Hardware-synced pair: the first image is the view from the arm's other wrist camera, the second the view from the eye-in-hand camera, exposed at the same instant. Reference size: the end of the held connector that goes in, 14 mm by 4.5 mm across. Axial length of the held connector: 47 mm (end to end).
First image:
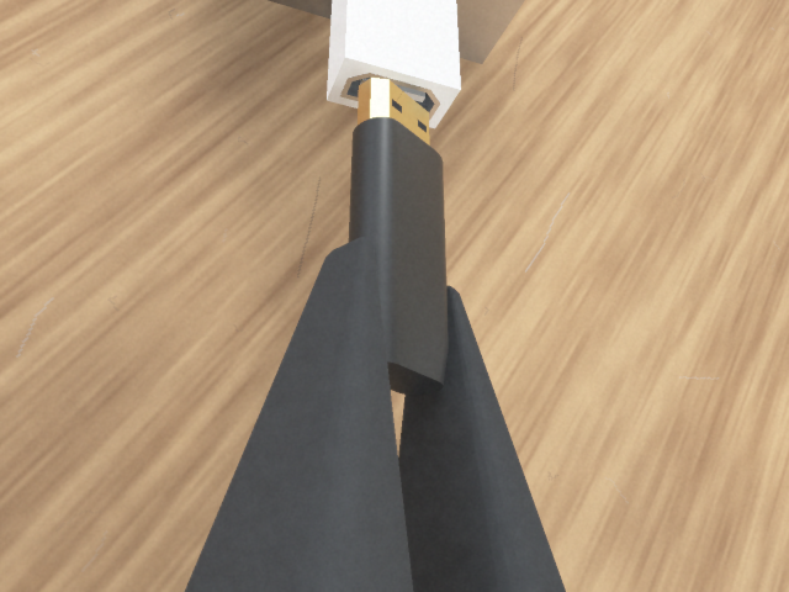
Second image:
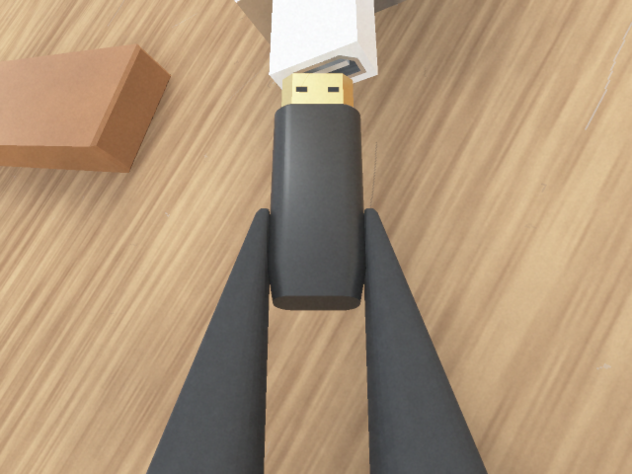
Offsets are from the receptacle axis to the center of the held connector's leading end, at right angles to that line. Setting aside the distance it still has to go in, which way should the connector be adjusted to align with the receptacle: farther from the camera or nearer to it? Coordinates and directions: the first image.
Farther
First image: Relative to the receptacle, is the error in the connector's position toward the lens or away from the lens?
Toward the lens
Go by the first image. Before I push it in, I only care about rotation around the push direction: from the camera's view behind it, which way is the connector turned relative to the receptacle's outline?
Clockwise
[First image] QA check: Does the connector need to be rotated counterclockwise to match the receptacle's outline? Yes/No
Yes
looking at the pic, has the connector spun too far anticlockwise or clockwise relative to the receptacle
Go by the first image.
clockwise
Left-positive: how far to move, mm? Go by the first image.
1.0 mm
